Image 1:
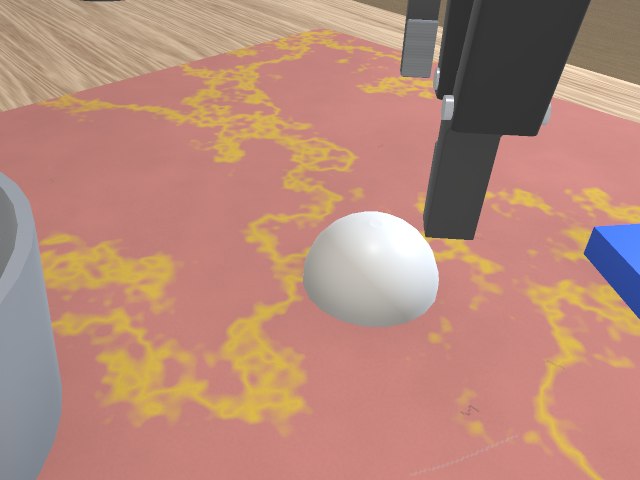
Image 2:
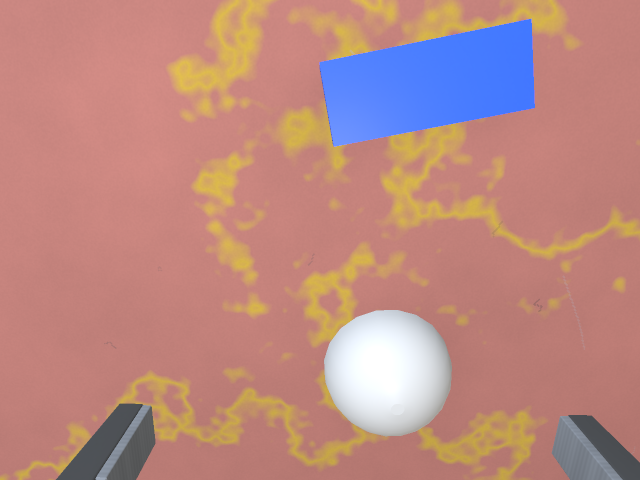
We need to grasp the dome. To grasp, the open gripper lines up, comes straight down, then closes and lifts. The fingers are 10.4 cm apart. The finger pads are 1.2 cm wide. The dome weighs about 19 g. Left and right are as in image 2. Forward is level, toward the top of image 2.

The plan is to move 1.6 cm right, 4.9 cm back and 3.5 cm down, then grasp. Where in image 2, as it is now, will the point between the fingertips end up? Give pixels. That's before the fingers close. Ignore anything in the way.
(385, 468)

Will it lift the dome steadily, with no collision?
No.
